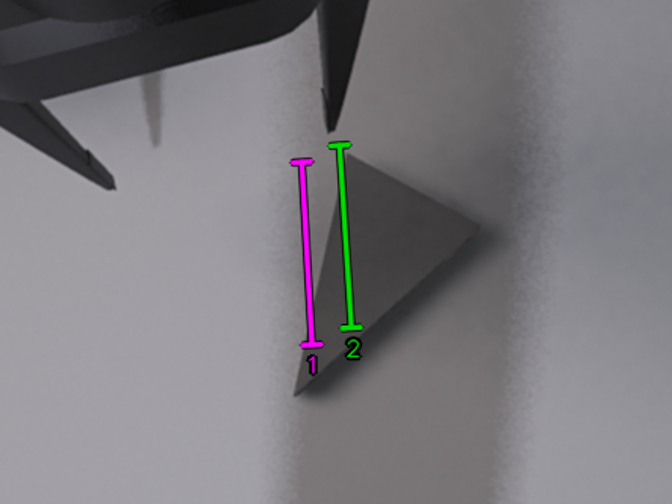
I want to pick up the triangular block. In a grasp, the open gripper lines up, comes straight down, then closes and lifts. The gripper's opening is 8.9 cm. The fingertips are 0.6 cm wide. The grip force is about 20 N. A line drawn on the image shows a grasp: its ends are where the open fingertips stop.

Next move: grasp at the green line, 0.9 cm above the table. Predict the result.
A finger hits the triangular block on the way in.
